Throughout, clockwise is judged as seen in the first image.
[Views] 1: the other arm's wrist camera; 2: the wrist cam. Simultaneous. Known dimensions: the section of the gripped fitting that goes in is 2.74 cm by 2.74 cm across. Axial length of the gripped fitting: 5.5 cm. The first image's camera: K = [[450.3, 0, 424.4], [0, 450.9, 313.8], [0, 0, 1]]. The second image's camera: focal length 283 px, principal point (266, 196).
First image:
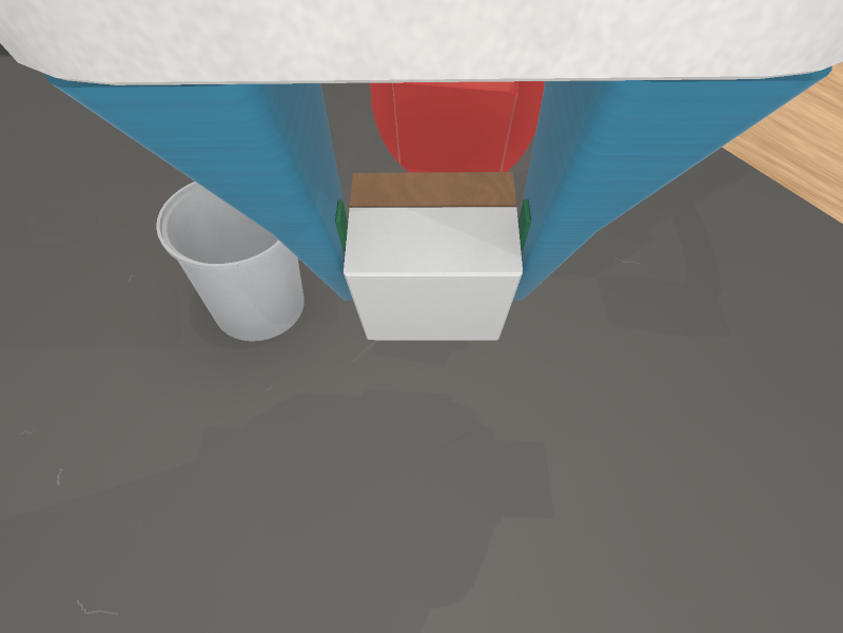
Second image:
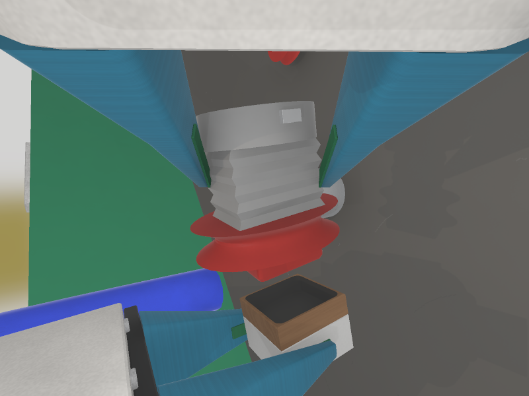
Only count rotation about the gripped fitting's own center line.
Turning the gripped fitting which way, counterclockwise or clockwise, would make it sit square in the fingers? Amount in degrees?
counterclockwise, 31°
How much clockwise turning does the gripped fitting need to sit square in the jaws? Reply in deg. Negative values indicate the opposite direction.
-31
